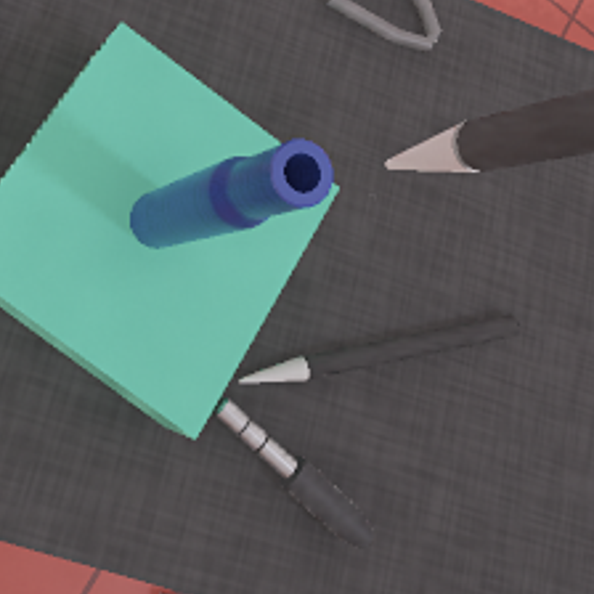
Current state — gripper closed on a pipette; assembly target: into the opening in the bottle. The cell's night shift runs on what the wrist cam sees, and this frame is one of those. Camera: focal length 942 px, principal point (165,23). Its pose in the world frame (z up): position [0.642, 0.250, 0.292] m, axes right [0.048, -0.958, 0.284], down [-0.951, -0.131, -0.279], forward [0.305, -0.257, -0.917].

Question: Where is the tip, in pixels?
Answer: (389,164)
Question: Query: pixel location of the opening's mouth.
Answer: (302,172)
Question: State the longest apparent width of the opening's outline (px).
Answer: 41
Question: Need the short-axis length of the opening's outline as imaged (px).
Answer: 36
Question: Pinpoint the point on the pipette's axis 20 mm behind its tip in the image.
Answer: (467,147)
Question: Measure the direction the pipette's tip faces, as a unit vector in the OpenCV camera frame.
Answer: [-0.32, 0.25, 0.91]
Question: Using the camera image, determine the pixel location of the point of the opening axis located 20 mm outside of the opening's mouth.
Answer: (352,156)
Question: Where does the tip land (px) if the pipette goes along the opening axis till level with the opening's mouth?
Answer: (304,188)
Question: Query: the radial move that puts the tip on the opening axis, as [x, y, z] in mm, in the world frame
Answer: [2.9, 0.5, 0.0]
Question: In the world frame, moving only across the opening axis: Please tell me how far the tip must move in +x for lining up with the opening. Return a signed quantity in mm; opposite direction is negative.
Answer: 2.9
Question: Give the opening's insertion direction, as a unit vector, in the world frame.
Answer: [0.00, 0.00, -1.00]
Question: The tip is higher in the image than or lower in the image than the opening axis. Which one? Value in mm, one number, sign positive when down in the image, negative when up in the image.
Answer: 2.9
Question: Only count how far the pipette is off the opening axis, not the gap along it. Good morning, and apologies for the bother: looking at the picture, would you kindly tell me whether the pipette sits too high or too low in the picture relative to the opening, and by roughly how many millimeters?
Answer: Too low, by 2.9 mm
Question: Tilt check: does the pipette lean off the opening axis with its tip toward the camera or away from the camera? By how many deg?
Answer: 2° toward
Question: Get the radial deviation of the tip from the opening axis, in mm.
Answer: 2.9
